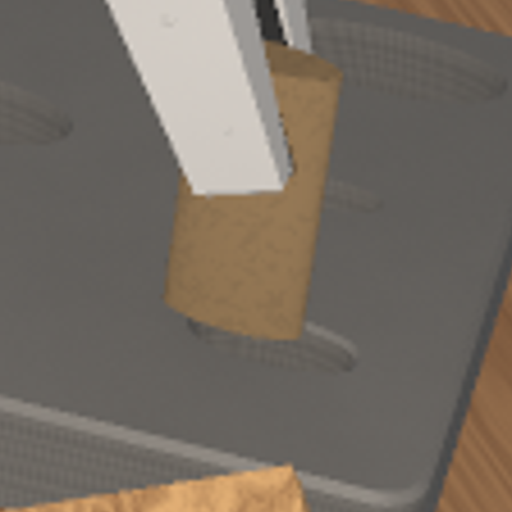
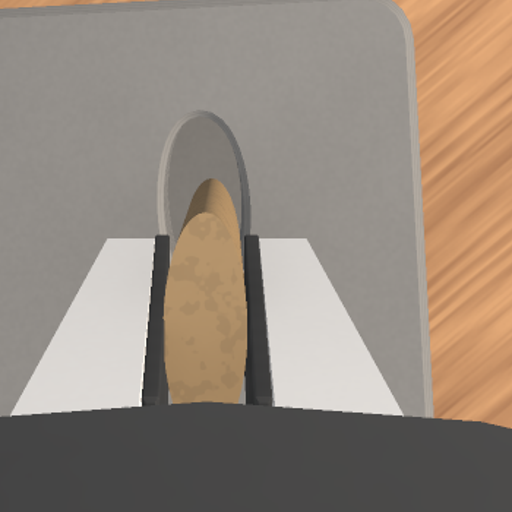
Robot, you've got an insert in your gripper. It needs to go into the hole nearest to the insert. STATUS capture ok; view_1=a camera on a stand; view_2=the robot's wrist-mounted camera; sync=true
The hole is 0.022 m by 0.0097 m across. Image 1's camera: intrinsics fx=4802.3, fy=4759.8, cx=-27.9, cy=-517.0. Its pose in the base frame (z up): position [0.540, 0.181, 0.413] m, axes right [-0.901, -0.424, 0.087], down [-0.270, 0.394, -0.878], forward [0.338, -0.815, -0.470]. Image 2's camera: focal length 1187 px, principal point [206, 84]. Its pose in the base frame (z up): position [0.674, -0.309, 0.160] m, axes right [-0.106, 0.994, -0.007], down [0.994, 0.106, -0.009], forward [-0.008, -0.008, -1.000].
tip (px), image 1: [232, 315]
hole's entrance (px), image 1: [274, 339]
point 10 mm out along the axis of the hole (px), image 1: [283, 279]
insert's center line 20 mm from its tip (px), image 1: [250, 193]
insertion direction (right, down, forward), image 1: [-0.09, 0.88, 0.47]
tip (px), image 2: [211, 259]
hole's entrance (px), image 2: [203, 208]
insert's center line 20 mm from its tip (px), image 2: [209, 287]
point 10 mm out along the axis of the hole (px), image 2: [203, 216]
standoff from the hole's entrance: 3 mm
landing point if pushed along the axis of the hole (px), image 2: [211, 256]
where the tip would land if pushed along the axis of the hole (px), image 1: [230, 331]

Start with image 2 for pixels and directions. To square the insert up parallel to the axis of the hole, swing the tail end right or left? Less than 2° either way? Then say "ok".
ok

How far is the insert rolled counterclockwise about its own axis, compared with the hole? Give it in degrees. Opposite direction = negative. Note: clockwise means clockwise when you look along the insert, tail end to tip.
-3

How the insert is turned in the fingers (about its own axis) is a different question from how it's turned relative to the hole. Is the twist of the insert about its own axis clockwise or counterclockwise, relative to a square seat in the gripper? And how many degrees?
0°

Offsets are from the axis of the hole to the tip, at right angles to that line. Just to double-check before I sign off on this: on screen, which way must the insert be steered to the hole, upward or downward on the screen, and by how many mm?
Upward, 6 mm

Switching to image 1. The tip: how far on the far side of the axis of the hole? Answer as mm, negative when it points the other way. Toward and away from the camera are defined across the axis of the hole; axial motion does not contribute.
0
